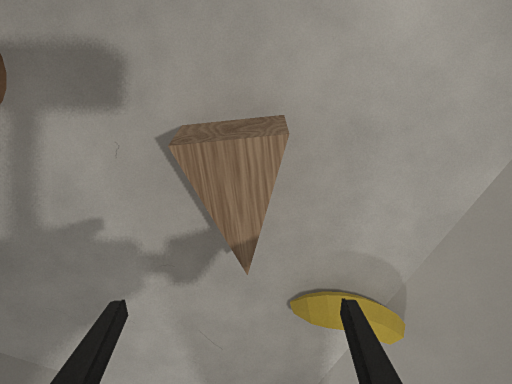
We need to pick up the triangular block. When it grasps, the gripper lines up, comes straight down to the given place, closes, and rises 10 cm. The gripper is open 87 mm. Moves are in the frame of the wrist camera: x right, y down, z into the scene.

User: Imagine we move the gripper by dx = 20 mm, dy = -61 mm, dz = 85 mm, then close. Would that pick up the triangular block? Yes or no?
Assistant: No
